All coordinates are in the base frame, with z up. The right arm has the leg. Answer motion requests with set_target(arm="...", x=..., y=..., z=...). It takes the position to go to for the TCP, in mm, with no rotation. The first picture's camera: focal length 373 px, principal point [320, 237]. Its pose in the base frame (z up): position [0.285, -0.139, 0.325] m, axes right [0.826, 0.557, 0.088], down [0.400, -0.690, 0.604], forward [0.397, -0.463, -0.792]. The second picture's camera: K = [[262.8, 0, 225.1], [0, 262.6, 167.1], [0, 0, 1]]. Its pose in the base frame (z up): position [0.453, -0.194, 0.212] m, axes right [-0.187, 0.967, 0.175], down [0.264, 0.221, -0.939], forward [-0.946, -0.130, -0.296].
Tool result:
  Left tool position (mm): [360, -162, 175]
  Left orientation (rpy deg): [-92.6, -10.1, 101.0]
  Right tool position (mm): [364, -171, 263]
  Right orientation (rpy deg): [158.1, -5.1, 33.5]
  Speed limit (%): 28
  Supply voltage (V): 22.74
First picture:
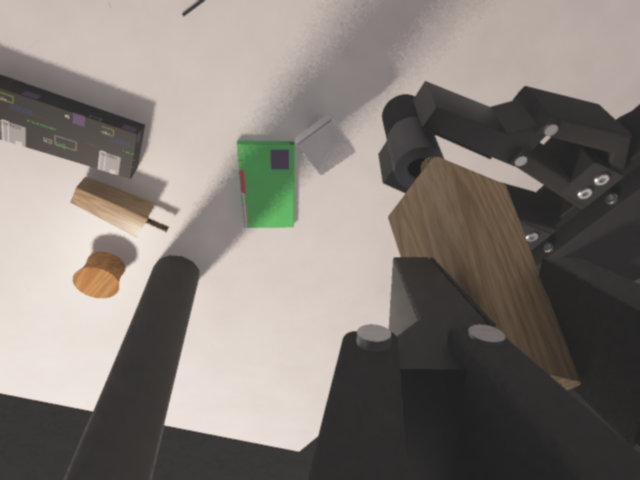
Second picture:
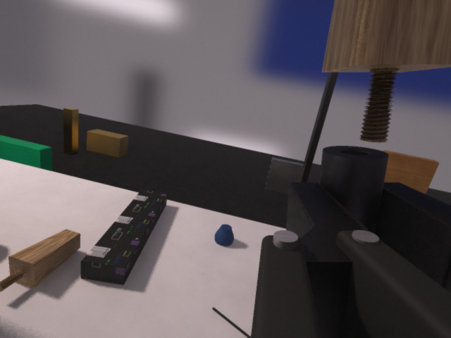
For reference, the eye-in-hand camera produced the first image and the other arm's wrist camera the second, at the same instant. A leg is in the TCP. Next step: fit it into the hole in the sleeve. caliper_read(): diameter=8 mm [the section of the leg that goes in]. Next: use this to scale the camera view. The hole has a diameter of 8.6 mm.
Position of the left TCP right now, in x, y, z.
[360, -162, 175]
